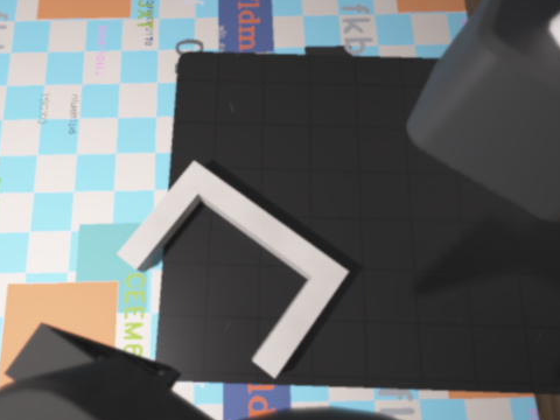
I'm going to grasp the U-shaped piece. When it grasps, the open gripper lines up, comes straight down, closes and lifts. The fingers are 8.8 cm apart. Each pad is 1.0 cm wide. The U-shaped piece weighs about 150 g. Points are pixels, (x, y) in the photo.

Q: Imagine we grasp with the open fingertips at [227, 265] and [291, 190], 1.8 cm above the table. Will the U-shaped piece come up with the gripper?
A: Yes
